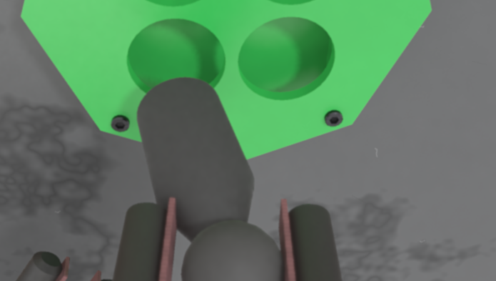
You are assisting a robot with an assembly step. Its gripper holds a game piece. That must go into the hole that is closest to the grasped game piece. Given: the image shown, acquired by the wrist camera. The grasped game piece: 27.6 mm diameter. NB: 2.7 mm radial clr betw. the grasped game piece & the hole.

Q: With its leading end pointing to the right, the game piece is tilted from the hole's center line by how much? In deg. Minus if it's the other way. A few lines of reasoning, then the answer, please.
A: Leading end at (178, 111)
50 mm back along its center line: (218, 229)
If it were straight, that would be at (176, 231)
The difference has a component of 42.0 px to the right
At about 3.95 px/mm, that's 42.0 / 3.95 = 10.6 mm
Its rear end leans asin(10.6 / 50) = 12° that way, so its leading end points to the left
=> -12

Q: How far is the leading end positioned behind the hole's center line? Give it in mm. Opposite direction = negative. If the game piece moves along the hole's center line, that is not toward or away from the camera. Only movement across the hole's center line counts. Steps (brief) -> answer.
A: Leading end at (178, 111), hole at (176, 62)
Gap along the axis ≈ 15.0 mm
Pushed straight in, it lands at (179, 85)
Its miss has a component of 22.7 px away from the viewer
Scale that way ≈ 2.48 px/mm
Offset = 22.7 / 2.48 = 9.2 mm
=> 9.2

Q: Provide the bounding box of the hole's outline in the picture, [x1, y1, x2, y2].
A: [126, 18, 225, 102]

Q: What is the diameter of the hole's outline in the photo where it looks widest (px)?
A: 99

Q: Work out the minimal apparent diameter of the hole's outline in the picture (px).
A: 84

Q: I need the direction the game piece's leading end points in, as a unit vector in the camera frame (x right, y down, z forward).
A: [-0.26, -0.60, 0.76]
